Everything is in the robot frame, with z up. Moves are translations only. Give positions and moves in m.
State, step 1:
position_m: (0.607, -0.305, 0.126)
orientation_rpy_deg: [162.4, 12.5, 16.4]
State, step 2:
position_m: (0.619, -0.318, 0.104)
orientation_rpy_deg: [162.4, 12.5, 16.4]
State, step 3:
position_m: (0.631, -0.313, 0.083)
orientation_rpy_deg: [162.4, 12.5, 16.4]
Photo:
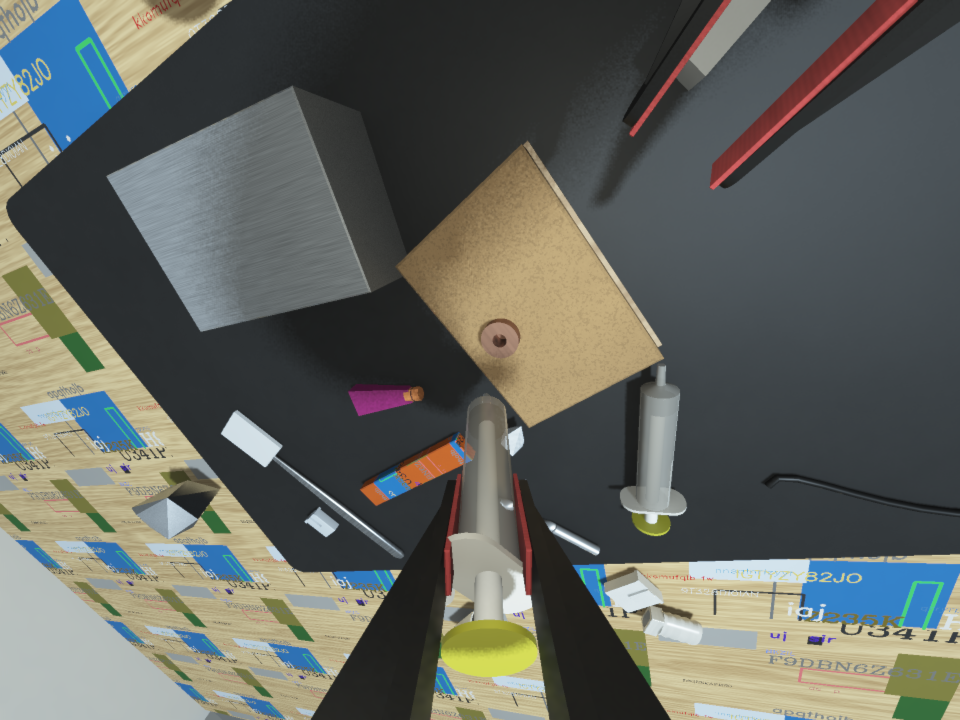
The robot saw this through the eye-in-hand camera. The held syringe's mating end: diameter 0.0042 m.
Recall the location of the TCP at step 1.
(0.607, -0.305, 0.126)
